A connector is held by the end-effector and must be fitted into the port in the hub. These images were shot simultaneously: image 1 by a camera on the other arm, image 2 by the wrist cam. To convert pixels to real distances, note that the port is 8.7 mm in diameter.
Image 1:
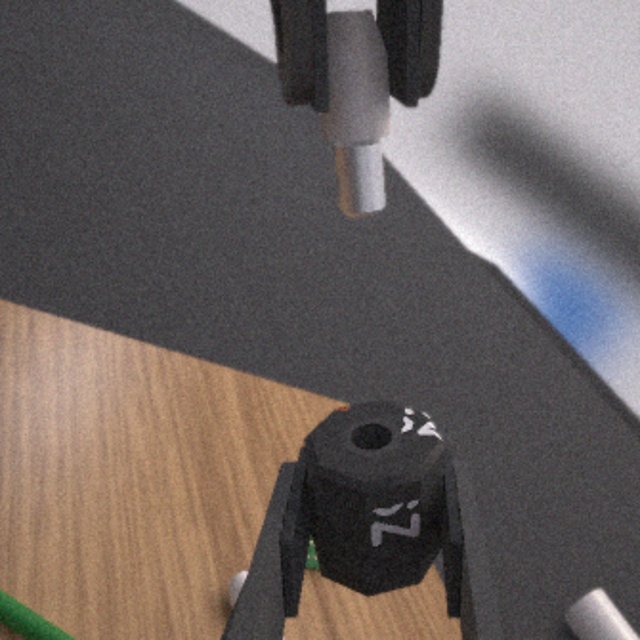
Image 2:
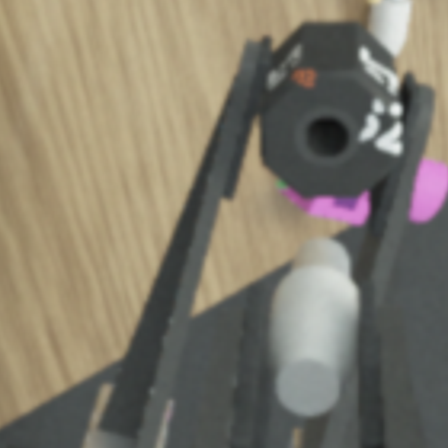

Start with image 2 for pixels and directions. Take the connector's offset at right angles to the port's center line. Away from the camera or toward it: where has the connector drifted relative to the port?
Toward it
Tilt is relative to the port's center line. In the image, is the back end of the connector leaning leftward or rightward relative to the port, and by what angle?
Leftward, 2°
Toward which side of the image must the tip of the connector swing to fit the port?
Left
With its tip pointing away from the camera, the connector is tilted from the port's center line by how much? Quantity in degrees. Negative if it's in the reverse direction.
4
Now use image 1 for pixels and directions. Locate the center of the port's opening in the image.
(371, 436)
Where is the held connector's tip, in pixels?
(362, 213)
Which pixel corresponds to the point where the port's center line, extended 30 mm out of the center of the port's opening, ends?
(367, 306)
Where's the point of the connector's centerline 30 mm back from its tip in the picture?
(349, 37)
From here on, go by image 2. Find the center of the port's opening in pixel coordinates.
(327, 136)
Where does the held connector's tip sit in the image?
(321, 259)
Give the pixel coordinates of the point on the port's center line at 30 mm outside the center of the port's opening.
(323, 215)
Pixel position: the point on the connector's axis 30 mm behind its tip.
(310, 368)
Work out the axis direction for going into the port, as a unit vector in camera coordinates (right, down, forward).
[0.02, -0.32, 0.95]
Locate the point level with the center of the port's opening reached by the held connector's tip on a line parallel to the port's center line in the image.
(327, 125)
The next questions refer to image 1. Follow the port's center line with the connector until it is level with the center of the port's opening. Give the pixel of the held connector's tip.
(369, 429)
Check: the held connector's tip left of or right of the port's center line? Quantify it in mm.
Left, 0.5 mm
